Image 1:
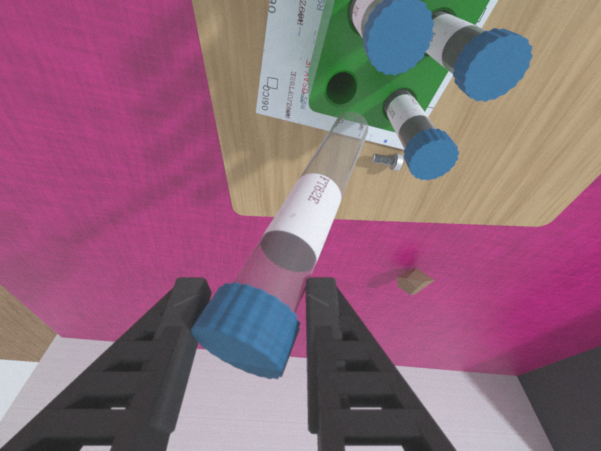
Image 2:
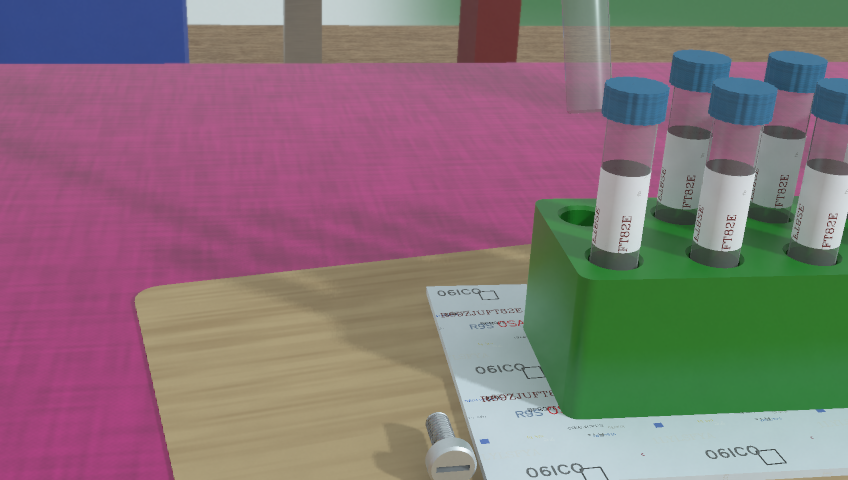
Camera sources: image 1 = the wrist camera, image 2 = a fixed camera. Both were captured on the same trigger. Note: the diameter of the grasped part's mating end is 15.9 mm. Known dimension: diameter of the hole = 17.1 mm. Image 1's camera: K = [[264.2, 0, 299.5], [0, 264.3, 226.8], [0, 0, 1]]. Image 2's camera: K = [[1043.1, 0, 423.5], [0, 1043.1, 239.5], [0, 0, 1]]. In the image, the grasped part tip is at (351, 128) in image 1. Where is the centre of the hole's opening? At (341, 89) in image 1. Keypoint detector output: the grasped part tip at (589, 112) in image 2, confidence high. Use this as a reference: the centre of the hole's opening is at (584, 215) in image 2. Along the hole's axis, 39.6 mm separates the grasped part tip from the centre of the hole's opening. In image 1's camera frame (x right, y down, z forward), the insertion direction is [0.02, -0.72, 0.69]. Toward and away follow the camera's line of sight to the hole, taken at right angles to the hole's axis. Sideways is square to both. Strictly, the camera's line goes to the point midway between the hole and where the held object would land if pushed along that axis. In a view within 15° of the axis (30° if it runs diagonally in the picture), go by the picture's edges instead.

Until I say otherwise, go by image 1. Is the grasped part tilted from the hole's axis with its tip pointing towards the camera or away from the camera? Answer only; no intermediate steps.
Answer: Away
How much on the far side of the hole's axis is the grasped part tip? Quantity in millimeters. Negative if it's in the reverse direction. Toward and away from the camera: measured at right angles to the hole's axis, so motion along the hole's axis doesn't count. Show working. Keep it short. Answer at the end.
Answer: Image 1: tip at (351, 128), hole at (341, 89)
Image 2: tip at (589, 112), hole at (584, 215)
Let g be the gap along the axis, d the offset away from image 1's camera, and s the offset to the right in image 1
s ≈ -0.3 mm
In image 1 it looks 16.8 mm out along the axis: 0.34 g + 0.94 d = 16.8
In image 2 it looks 35.6 mm out along the axis: 0.92 g - 0.31 d - 0.22 s = 35.6
Solving: g = 39.8 mm, d = 3.5 mm
Answer: 3.5
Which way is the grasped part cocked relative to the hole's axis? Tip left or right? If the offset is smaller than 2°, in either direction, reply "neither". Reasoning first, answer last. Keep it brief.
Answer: Tip at (351, 128)
50 mm back along its center line: (319, 189)
If it were straight, that would be at (369, 197)
The difference has a component of 45.1 px left
At about 3.03 px/mm, that's 45.1 / 3.03 = 14.9 mm
Its tail end leans asin(14.9 / 50) = 17° that way, so its tip points right
Answer: Right
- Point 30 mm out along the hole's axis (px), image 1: (347, 112)
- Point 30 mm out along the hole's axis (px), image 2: (593, 137)
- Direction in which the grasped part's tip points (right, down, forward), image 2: [0.06, 0.99, 0.11]
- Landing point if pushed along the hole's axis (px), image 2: (577, 217)
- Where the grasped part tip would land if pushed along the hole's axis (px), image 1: (342, 96)
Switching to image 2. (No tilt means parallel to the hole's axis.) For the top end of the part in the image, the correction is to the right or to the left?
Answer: right
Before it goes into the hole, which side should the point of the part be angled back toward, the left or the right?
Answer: It should be angled back toward the left.
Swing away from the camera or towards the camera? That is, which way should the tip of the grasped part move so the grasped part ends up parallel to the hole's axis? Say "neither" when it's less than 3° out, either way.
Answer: Away
